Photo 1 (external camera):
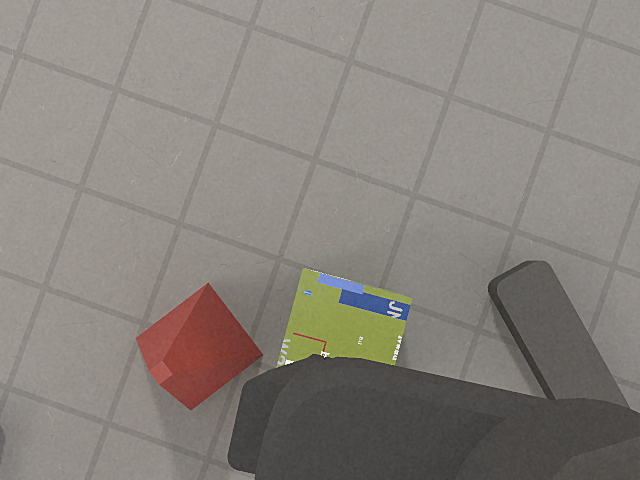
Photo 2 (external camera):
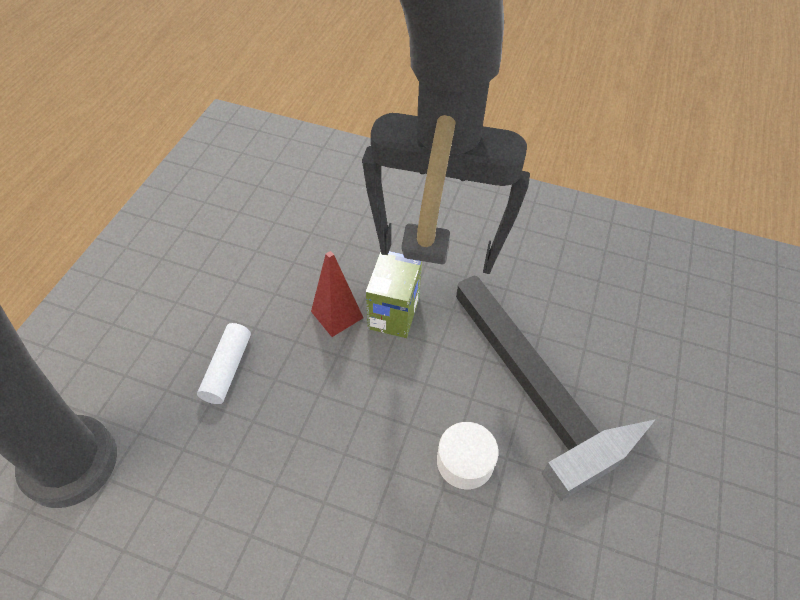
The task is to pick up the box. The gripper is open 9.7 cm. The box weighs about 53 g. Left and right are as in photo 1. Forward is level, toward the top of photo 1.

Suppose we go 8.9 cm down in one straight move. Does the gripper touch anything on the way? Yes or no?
Yes
